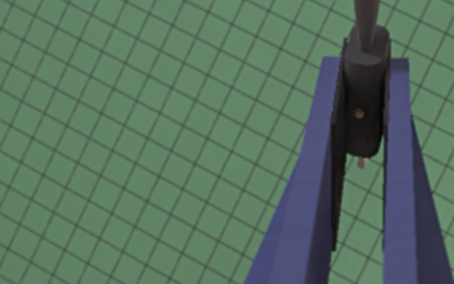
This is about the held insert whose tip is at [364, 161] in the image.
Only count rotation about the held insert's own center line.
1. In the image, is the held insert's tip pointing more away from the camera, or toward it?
Away

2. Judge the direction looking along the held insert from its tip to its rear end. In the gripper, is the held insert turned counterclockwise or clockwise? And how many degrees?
Counterclockwise, 10°

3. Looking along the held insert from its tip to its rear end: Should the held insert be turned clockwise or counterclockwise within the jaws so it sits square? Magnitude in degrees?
Clockwise, 10°
